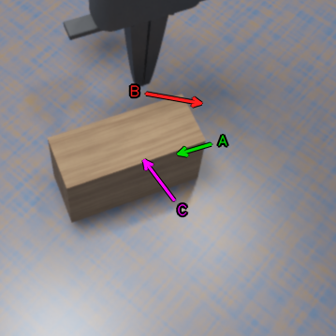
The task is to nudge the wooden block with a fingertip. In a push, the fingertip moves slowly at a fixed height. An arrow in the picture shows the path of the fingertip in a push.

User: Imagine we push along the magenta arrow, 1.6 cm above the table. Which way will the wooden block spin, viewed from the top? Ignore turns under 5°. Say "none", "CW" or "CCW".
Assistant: CCW
